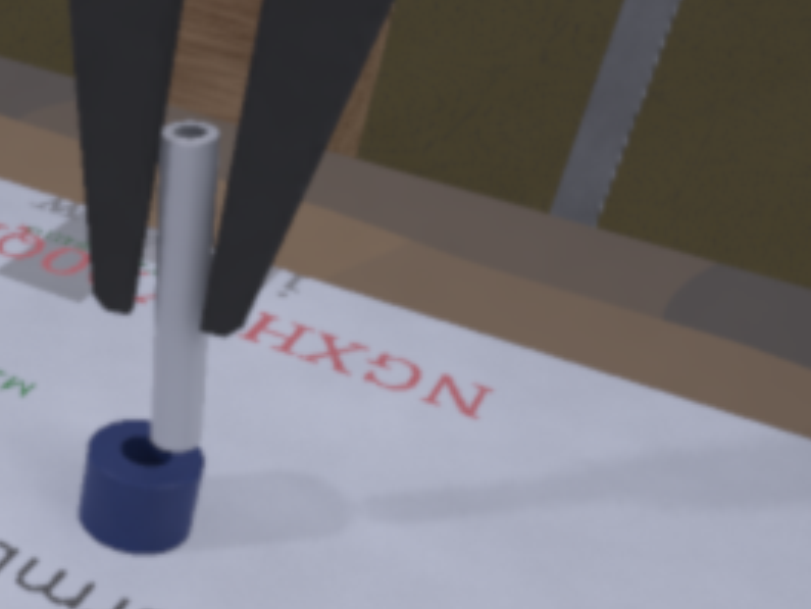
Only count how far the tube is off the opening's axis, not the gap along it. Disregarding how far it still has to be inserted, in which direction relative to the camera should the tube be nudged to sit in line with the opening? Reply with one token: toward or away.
away

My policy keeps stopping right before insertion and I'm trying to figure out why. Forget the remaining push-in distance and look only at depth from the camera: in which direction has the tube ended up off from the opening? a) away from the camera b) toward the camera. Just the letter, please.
b

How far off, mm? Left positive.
-4.1 mm

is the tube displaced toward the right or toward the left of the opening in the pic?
toward the right

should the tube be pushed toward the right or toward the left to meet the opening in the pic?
toward the left

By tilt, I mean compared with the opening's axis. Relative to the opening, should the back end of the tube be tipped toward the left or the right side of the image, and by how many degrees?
Toward the right side, 7 degrees

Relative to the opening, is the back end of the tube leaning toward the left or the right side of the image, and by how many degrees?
Toward the left side, 7 degrees
